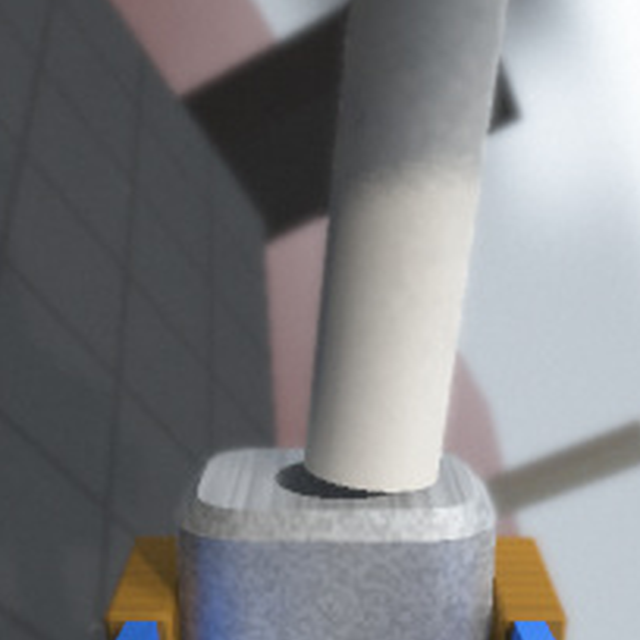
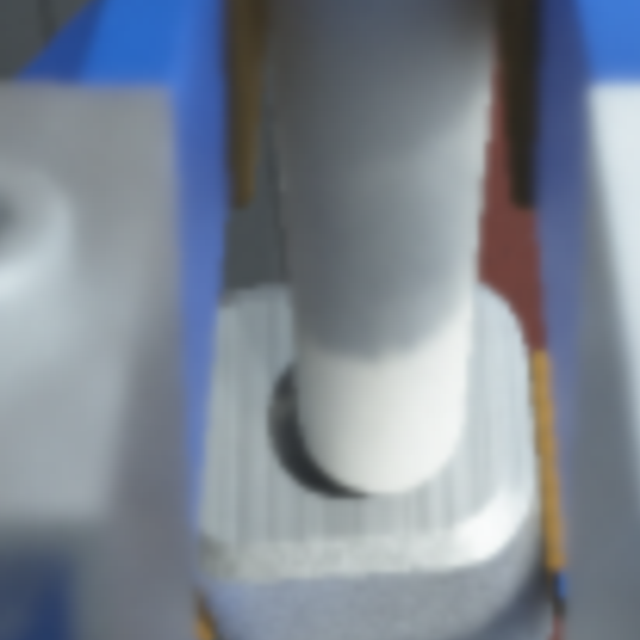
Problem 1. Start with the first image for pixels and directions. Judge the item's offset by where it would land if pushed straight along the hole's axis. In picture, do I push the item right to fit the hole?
No

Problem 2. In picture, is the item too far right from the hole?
Yes

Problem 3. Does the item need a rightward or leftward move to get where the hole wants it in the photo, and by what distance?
Leftward, 2 mm

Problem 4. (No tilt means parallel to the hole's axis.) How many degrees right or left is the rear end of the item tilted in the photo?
6° right.
